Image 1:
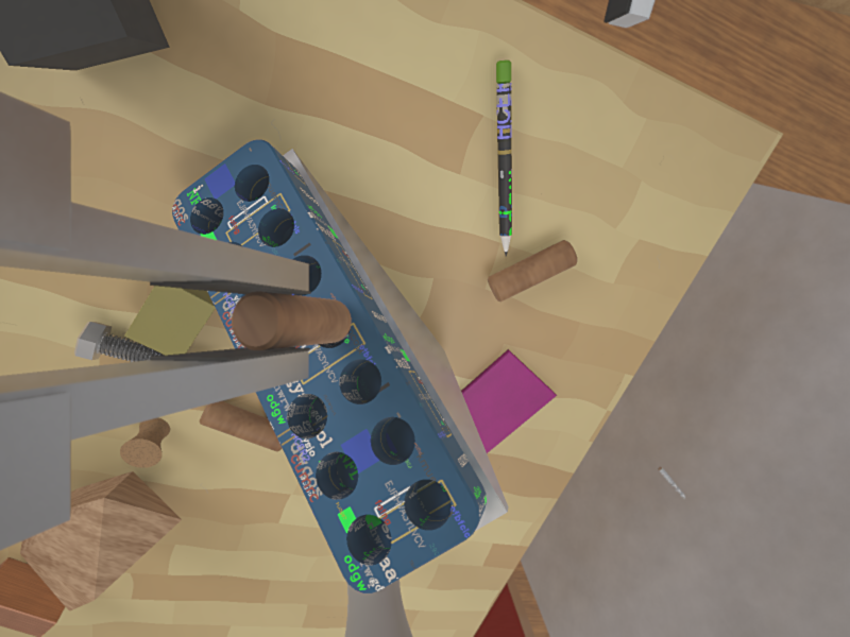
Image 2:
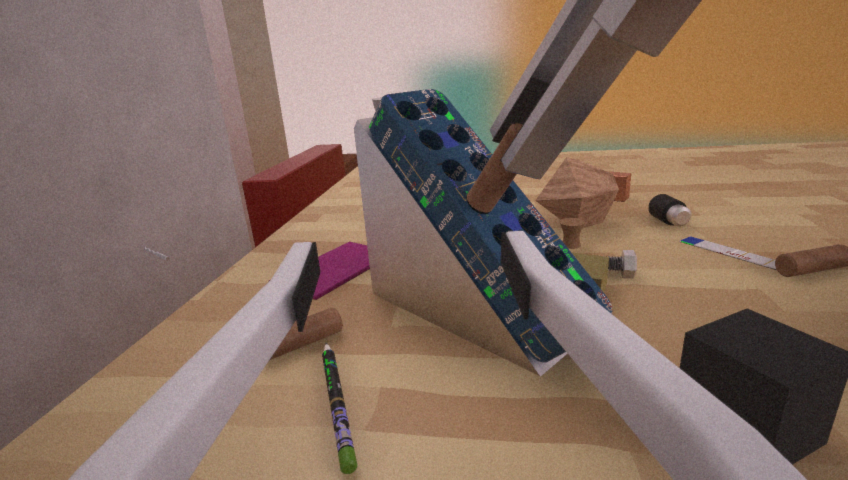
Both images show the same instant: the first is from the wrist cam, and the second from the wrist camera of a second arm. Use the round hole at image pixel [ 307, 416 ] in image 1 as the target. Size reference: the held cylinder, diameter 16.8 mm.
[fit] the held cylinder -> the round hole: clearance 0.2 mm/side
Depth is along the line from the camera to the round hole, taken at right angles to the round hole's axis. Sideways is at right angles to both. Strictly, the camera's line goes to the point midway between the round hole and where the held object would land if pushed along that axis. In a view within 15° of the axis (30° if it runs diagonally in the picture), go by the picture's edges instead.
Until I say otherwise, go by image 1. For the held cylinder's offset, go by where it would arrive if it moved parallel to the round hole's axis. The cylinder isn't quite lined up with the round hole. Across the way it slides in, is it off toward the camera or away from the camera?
toward
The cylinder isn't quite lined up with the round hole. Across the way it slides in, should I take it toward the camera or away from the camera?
away
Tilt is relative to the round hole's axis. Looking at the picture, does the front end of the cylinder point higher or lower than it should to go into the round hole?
higher
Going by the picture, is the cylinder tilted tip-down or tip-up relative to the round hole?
tip-up
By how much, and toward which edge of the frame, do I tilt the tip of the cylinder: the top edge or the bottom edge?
9° toward the bottom edge
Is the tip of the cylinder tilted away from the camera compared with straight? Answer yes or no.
yes
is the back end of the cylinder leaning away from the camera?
no
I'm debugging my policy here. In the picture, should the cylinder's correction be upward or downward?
Downward
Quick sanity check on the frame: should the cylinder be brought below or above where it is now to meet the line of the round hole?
Below
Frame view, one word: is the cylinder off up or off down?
up
